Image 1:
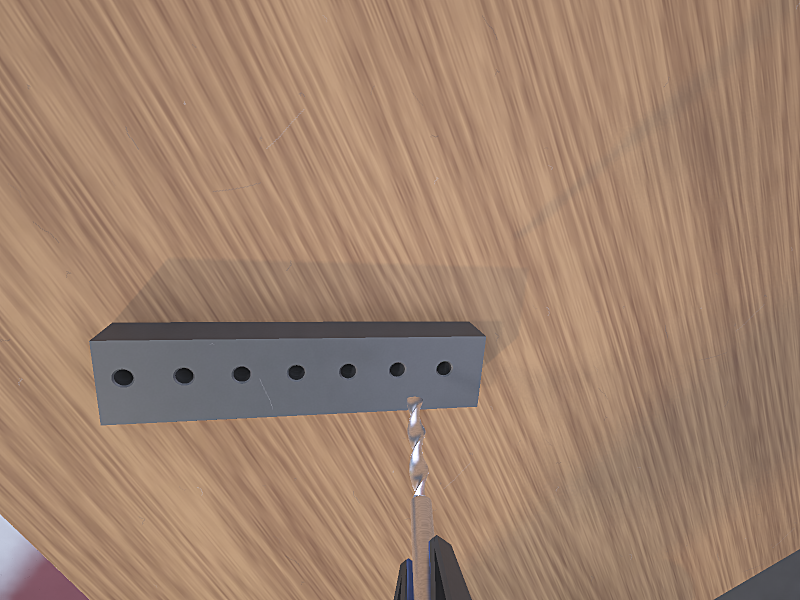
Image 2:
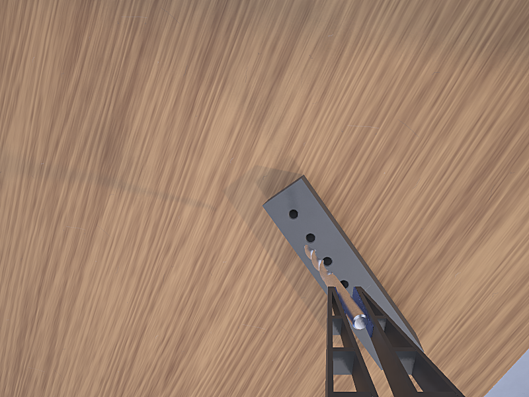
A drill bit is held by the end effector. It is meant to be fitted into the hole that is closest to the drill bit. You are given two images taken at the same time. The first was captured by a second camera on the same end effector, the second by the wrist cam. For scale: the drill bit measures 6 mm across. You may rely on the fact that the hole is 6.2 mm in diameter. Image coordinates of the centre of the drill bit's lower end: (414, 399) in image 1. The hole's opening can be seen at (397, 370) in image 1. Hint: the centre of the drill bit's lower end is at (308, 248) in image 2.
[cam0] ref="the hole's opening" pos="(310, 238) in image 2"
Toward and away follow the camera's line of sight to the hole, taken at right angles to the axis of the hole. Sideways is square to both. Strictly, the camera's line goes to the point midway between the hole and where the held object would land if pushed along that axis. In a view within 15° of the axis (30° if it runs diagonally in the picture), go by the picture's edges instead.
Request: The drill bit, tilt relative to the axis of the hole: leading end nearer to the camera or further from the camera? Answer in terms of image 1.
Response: Nearer
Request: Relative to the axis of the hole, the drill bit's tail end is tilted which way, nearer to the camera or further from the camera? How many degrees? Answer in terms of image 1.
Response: 8.7 deg further
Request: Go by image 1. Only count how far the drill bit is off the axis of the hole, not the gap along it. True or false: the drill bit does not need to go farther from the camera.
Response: True
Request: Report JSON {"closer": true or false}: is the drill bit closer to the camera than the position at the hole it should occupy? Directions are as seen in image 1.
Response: {"closer": false}
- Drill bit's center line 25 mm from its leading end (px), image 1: (418, 455)
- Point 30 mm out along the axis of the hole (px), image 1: (415, 406)
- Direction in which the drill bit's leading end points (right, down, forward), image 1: [-0.02, -0.52, 0.86]
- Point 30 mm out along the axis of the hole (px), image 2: (307, 255)
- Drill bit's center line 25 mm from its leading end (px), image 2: (320, 265)
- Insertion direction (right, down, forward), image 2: [0.20, -0.22, 0.95]
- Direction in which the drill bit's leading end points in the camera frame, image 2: [-0.11, -0.21, 0.97]
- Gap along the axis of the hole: 23.3 mm
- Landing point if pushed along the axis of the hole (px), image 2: (310, 235)
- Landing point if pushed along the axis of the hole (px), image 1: (400, 372)
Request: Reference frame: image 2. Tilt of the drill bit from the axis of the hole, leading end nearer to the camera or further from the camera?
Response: Further
